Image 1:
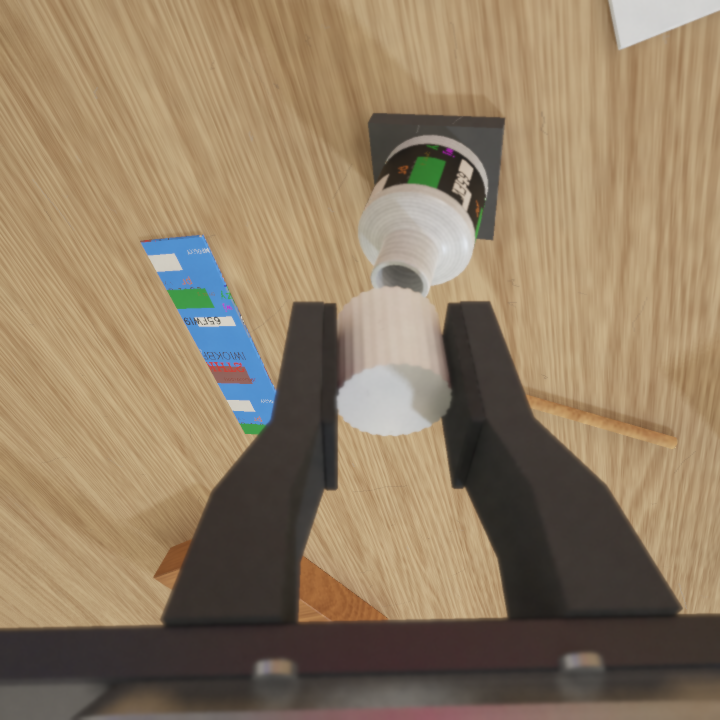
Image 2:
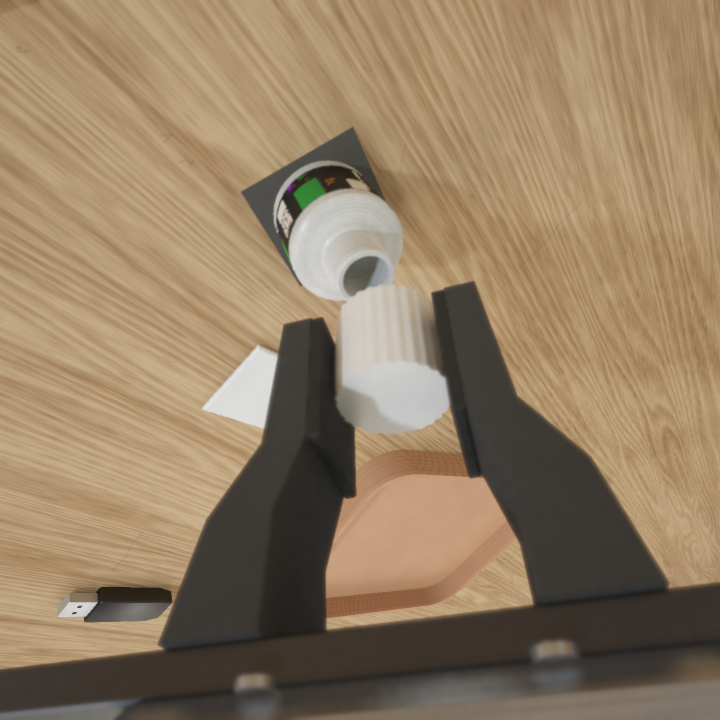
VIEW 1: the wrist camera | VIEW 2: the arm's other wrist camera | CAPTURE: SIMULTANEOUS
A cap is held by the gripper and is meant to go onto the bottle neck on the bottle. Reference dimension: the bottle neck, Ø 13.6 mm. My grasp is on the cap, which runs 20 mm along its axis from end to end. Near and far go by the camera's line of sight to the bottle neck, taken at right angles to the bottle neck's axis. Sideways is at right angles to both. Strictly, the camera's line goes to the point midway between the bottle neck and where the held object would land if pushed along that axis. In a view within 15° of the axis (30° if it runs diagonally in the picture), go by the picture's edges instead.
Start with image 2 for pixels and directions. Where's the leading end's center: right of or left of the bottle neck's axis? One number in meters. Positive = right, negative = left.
-0.0015

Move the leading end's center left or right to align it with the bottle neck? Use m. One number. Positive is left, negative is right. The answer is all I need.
-0.0015

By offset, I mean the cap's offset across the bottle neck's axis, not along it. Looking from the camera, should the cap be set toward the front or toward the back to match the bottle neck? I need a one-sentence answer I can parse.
It should be set toward the front.

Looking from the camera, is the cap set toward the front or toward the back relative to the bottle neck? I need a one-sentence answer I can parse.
It is set toward the back.

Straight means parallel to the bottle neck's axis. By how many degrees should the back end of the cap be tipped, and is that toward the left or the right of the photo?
18.2°, toward the right.

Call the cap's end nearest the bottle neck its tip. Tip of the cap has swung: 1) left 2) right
2

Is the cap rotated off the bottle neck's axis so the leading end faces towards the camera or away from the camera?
Towards
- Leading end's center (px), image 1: (387, 326)
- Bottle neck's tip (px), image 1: (399, 283)
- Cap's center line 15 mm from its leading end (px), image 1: (392, 381)
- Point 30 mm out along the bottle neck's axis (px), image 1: (362, 388)
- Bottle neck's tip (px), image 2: (366, 278)
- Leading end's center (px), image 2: (387, 324)
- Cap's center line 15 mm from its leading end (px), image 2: (392, 379)
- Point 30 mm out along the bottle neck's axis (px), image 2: (416, 355)
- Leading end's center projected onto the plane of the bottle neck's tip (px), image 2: (365, 288)
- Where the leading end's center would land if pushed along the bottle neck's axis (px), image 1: (404, 277)
